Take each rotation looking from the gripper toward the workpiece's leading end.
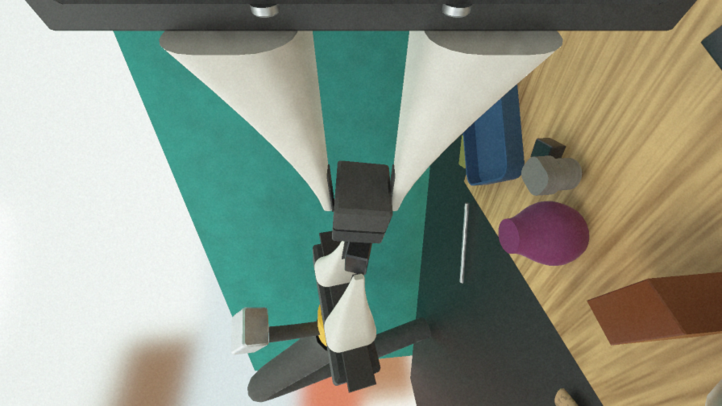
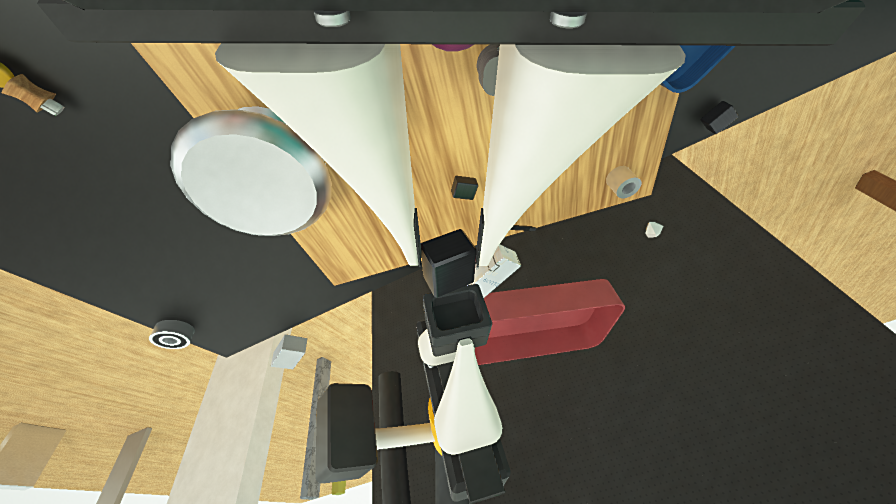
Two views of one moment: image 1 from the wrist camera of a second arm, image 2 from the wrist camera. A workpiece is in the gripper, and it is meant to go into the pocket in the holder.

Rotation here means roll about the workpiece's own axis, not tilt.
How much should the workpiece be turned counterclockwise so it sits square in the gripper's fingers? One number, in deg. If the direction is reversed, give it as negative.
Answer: -26
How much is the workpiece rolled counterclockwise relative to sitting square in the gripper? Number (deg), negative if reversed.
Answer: 26
